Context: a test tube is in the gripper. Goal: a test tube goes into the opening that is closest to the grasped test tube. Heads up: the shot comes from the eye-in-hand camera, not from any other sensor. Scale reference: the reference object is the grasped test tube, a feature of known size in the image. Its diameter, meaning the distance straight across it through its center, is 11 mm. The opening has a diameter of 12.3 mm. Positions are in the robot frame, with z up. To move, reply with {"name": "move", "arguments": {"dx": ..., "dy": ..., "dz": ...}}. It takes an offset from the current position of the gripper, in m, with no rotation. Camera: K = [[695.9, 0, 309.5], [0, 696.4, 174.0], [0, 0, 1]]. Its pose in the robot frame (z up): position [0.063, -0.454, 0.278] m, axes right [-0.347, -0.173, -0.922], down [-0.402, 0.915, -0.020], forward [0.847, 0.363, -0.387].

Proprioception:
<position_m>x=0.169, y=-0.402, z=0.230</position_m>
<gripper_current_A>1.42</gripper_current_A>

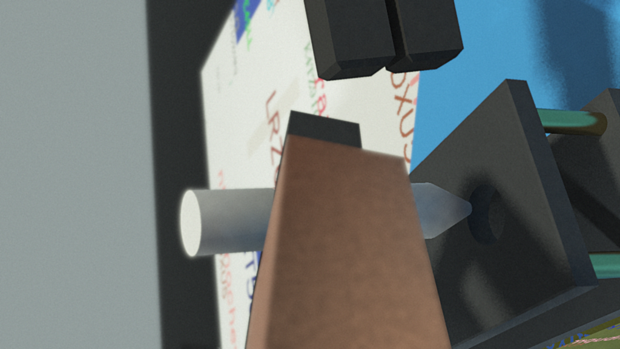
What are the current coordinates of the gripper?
x=0.169, y=-0.402, z=0.230
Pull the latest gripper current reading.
1.42 A
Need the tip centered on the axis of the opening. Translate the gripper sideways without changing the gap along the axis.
{"name": "move", "arguments": {"dx": -0.004, "dy": -0.001, "dz": 0.000}}
